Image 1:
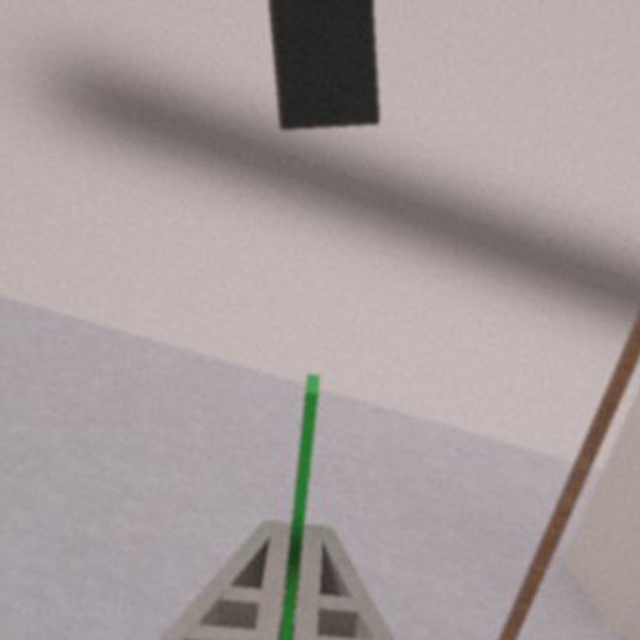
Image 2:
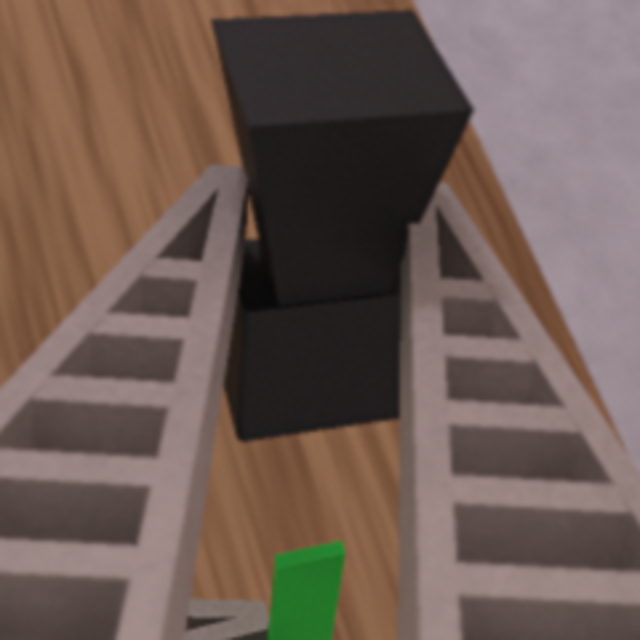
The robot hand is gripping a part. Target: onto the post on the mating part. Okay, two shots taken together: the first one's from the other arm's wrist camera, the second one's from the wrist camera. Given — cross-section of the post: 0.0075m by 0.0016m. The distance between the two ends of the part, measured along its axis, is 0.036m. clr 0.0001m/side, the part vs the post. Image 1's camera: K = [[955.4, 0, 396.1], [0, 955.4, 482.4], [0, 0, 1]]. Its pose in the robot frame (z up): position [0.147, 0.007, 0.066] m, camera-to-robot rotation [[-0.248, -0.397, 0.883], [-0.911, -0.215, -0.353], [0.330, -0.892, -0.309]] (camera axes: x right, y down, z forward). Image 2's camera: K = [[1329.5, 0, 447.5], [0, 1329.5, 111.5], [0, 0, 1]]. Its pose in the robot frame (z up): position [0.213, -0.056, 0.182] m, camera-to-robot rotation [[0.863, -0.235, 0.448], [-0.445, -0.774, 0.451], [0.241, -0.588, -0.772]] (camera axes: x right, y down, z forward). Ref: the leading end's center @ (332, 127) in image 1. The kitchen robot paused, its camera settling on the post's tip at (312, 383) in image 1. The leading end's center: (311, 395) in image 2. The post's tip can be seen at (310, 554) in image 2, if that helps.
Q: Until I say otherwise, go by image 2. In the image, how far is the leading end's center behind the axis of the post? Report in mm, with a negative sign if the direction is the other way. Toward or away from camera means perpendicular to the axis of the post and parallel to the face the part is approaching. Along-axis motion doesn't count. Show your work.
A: Image 2: leading end at (311, 395), post at (310, 554)
Image 1: leading end at (332, 127), post at (312, 383)
Let g be the gap along the axis, d the offset away from image 2's camera, and s the offset to the right in image 2
s ≈ -1.9 mm
In image 2 it looks 14.1 mm out along the axis: 0.49 g + 0.87 d + 0.01 s = 14.1
In image 1 it looks 26.8 mm out along the axis: 0.95 g + 0.1 d + 0.28 s = 26.8
Solving: g = 28.8 mm, d = 0.0 mm
Answer: 0.0

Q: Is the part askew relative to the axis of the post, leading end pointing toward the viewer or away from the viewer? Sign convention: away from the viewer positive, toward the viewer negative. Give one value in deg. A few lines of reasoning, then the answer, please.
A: Leading end at (311, 395)
30 mm back along its center line: (332, 126)
If it were straight, that would be at (336, 170)
The difference has a component of 47.9 px away from the viewer
At about 8.57 px/mm, that's 47.9 / 8.57 = 5.6 mm
Its rear end leans asin(5.6 / 30) = 11° that way, so its leading end points toward the viewer
Answer: -11

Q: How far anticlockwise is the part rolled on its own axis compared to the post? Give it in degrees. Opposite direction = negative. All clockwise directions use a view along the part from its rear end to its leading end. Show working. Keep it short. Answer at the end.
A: Across its leading end, its midline runs from (227, 406) to (391, 383)
Matched to the post, that would run from (228, 407) to (390, 382)
So it's rolled about 1° clockwise
Answer: -1

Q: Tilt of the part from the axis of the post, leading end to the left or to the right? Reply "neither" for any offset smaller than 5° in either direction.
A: neither

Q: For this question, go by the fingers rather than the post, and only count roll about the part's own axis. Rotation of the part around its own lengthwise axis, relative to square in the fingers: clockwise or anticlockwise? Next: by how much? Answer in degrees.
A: 16° anticlockwise

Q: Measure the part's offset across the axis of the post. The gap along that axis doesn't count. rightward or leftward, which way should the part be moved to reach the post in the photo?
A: rightward

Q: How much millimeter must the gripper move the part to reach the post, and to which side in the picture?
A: 1.9 mm to the right

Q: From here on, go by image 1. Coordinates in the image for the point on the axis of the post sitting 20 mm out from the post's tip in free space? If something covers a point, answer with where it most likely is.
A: (331, 209)

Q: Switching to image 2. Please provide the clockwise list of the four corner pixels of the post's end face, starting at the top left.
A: (275, 554), (341, 540), (345, 553), (278, 568)

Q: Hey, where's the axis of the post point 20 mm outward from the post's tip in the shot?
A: (324, 450)

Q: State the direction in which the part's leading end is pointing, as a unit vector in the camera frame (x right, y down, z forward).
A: [-0.11, 0.85, 0.52]

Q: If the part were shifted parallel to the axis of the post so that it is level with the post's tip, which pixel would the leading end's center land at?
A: (293, 551)

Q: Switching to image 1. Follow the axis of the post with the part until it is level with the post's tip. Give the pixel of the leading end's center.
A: (305, 387)

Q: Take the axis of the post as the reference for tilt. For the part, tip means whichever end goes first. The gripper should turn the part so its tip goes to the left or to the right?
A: So the tip goes to the left.

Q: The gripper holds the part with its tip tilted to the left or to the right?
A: The tip is tilted to the right.
